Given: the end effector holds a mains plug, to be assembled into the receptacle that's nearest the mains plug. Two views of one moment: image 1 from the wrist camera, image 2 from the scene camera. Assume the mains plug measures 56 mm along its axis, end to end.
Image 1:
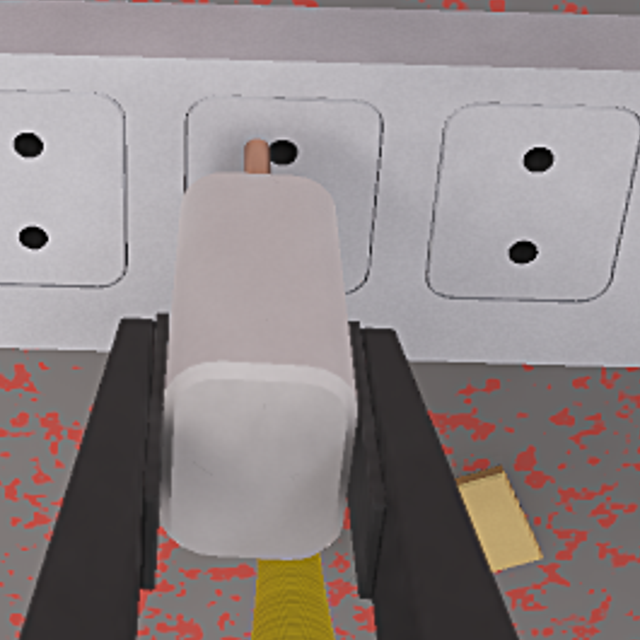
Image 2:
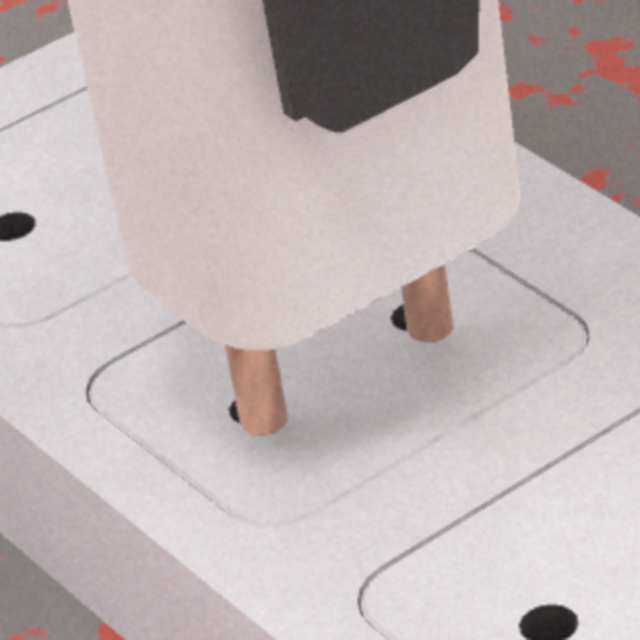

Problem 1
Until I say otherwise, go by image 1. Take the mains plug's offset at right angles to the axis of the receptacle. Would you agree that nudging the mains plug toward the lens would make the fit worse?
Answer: Yes
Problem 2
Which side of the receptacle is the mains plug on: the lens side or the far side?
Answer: the lens side
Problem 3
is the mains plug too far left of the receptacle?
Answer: yes
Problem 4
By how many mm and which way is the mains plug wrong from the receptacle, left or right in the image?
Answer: 4 mm left
